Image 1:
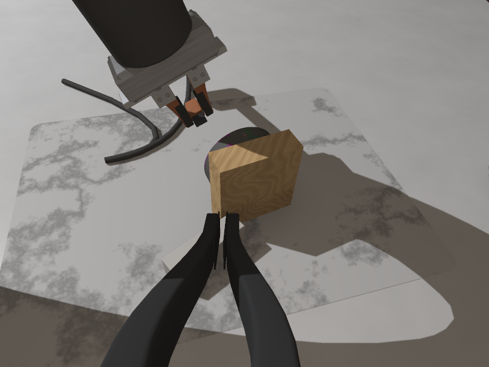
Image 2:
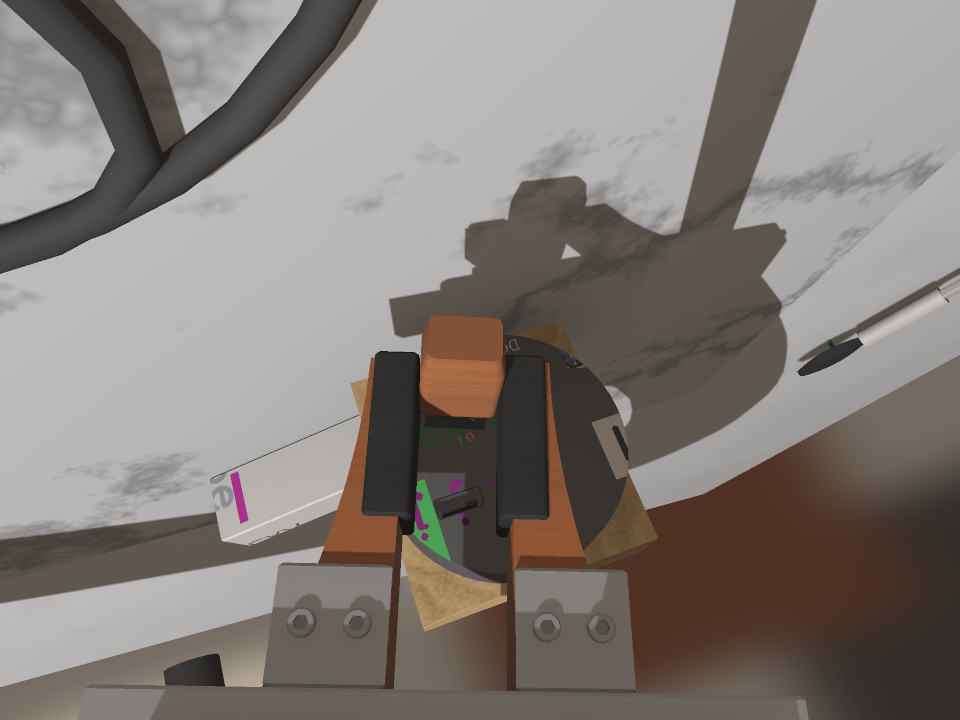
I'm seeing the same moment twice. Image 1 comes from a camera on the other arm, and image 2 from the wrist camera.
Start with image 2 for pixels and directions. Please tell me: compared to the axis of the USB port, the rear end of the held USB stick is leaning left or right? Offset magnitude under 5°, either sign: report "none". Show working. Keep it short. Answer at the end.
Leading end at [454, 418]
30 mm back along its center line: [464, 350]
If it were straight, that would be at [456, 353]
The difference has a component of 7.4 px right
At about 6.15 px/mm, that's 7.4 / 6.15 = 1.2 mm
Its rear end leans asin(1.2 / 30) = 2° that way, so its leading end points left
Answer: none
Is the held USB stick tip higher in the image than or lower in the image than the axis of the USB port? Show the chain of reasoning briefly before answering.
Leading end at [454, 418], USB port at [459, 502]
Gap along the axis ≈ 52.1 mm
Pushed straight in, it lands at [452, 486]
Its miss has a component of 15.9 px toward the top of the picture
Scale that way ≈ 3.7 px/mm
Offset = 15.9 / 3.7 = 4.3 mm
Answer: higher
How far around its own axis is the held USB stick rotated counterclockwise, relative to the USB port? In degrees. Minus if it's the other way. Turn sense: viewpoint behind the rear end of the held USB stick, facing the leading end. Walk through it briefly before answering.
Across its leading end, its midline runs from [424, 417] to [484, 419]
Matched to the USB port, that would run from [426, 427] to [482, 410]
So it's rolled about 20° clockwise
Answer: -20
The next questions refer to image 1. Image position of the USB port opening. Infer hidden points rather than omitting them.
[222, 154]
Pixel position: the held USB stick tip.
[201, 123]
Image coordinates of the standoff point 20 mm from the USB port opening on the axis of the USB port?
[213, 139]
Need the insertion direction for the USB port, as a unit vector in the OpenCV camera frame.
[0.42, 0.69, -0.59]
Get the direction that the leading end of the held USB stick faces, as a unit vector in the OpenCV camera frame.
[0.38, 0.70, -0.61]
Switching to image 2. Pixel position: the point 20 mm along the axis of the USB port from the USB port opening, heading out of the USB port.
[460, 482]
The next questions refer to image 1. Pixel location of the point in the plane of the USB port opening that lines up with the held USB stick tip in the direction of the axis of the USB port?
[222, 158]
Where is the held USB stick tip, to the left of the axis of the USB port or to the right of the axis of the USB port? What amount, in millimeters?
left, 1.8 mm
